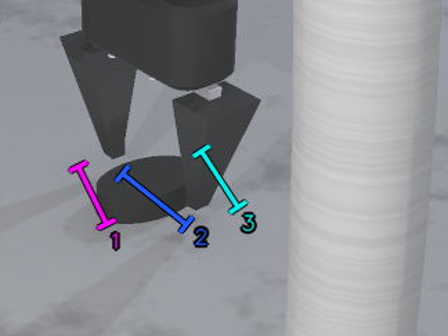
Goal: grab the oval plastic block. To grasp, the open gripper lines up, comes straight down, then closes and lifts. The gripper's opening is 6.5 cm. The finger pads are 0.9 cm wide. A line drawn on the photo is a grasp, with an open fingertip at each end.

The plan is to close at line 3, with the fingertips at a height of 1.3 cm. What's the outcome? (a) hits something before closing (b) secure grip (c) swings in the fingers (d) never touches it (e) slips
d
